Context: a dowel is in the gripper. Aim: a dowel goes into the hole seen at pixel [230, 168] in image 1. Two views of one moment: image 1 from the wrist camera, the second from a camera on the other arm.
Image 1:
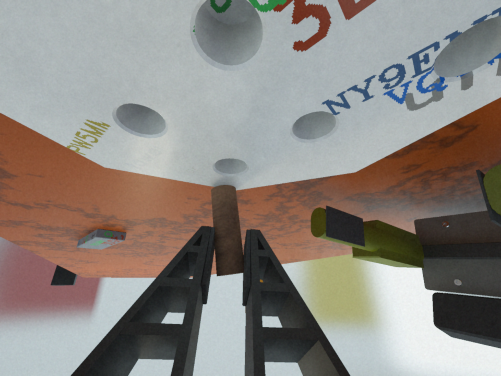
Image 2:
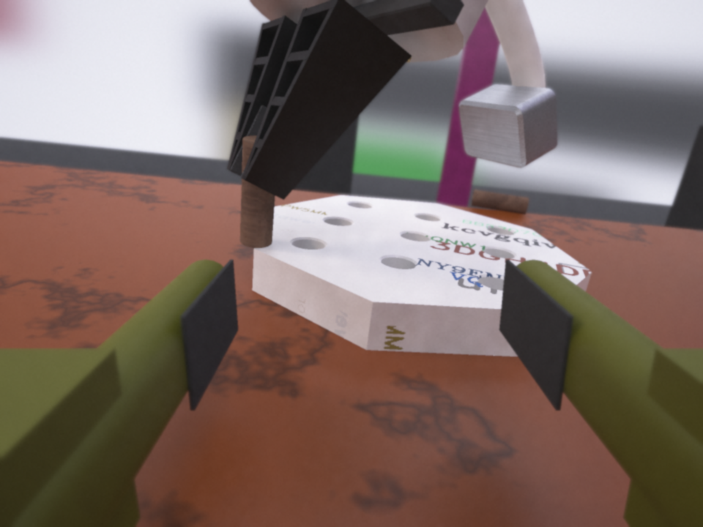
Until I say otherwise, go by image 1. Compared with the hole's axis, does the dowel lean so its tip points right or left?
Left

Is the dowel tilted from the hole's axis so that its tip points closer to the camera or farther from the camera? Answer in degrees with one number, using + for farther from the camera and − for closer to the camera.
-1

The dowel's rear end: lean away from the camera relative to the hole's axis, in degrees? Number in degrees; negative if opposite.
1

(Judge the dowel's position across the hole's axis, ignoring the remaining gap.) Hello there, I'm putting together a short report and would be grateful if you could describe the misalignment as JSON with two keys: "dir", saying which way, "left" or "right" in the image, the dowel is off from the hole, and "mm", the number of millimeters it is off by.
{"dir": "left", "mm": 3}

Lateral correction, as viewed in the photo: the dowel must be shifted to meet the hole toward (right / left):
Right

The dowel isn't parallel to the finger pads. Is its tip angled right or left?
Left

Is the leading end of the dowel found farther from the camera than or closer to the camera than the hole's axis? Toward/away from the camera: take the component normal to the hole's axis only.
Farther

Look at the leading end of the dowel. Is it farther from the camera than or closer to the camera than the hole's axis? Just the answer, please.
Farther
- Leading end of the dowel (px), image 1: [223, 189]
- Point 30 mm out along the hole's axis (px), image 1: [229, 243]
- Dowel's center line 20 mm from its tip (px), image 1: [227, 230]
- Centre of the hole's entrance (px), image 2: [308, 243]
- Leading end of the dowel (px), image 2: [256, 241]
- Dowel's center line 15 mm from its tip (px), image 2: [257, 204]
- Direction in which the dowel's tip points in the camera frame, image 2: [-0.13, 0.88, 0.46]
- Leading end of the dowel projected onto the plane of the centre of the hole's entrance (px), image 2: [256, 243]
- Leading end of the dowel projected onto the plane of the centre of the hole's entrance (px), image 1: [223, 188]

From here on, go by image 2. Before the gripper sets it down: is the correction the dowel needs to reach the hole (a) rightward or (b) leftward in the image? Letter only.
a
